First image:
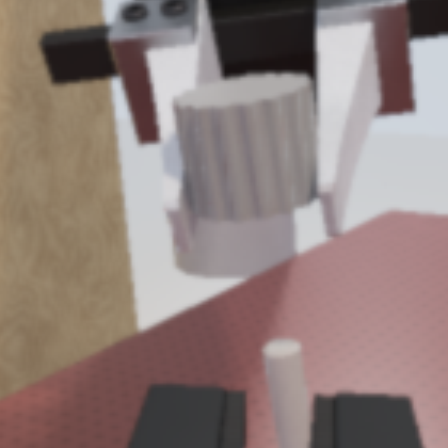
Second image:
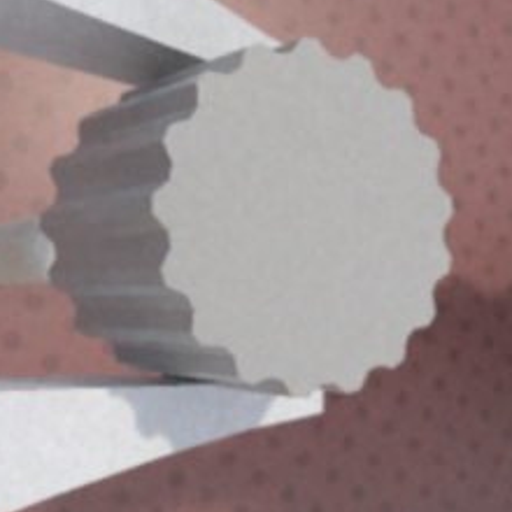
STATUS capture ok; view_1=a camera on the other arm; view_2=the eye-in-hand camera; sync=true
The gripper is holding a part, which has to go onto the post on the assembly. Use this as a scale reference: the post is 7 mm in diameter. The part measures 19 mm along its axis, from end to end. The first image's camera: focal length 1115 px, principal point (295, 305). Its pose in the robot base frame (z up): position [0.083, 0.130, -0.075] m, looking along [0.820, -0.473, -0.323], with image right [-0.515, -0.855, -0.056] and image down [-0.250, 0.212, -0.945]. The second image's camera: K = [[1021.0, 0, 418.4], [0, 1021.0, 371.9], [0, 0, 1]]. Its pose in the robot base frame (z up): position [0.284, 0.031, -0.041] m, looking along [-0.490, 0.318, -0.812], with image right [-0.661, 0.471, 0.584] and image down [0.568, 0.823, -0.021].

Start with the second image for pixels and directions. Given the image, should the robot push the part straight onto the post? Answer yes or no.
Yes. It's lined up and straight, so guide it straight on.
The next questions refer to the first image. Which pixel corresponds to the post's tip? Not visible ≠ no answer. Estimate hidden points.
(280, 344)
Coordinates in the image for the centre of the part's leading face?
(258, 199)
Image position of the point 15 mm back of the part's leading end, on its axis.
(244, 114)
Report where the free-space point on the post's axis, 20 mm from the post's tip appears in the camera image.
(265, 242)
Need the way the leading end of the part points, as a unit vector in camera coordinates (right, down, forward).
[0.14, 0.92, 0.38]
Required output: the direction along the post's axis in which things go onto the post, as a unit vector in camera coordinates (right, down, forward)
[0.13, 0.92, 0.38]
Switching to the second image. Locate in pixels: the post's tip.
(61, 247)
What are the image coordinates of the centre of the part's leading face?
(186, 234)
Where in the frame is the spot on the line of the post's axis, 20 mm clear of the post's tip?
(144, 238)
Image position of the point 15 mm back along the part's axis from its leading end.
(285, 224)
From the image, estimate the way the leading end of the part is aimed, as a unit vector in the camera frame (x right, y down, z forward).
[-0.63, -0.06, 0.77]
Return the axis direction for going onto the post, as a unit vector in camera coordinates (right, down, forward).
[-0.63, -0.05, 0.77]
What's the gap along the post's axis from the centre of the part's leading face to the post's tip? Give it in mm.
28.0 mm
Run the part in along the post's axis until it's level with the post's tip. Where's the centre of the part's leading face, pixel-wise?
(61, 248)
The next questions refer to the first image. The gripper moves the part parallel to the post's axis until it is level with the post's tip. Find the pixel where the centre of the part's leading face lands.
(280, 344)
